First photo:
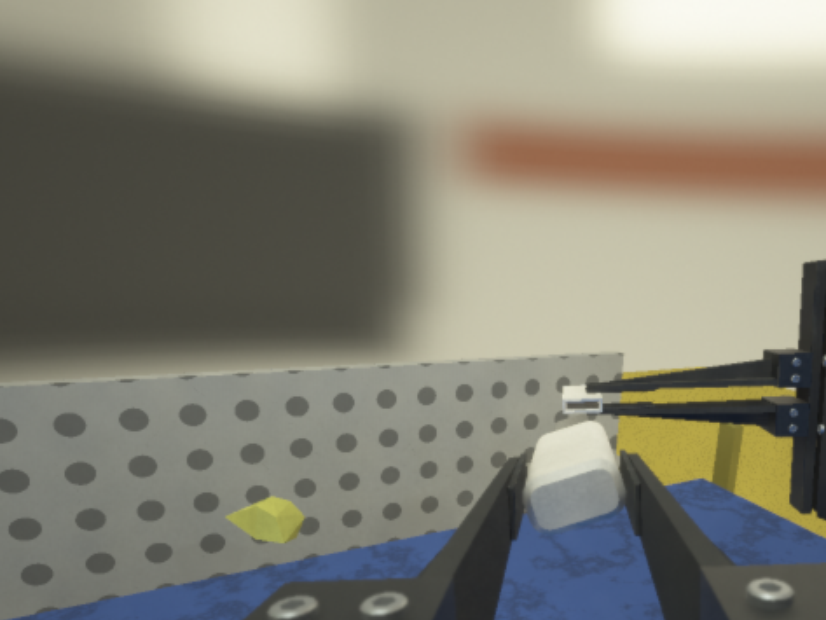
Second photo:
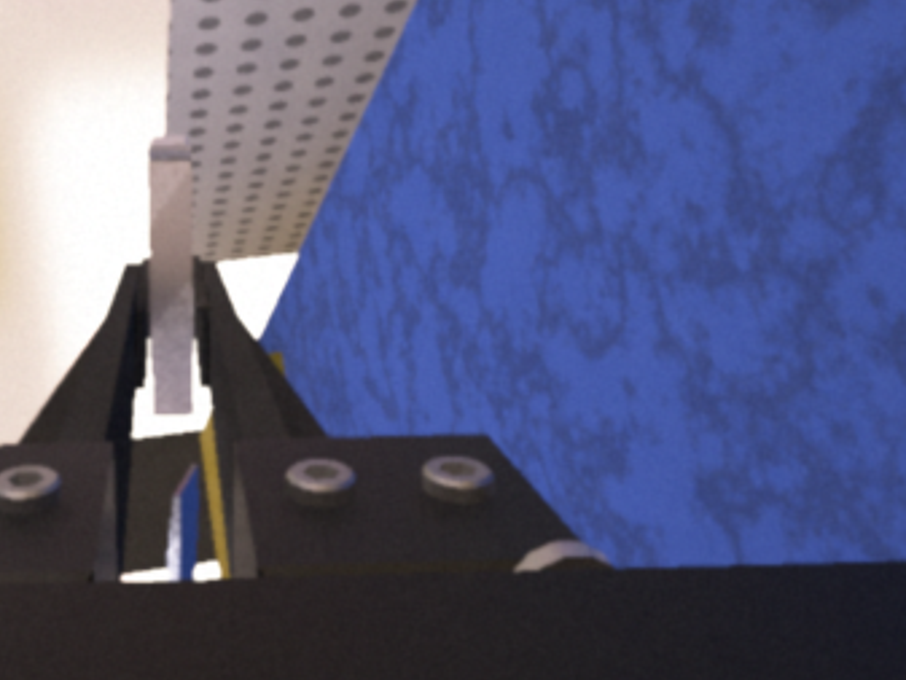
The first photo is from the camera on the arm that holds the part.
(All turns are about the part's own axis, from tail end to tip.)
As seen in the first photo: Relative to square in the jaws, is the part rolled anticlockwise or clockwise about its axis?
Anticlockwise
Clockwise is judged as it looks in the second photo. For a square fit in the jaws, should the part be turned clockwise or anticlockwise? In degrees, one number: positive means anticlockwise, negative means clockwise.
+15.7
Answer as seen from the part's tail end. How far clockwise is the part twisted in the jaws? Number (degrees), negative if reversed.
-15.7
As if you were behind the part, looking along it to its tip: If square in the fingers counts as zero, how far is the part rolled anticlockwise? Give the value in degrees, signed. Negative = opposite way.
+15.7
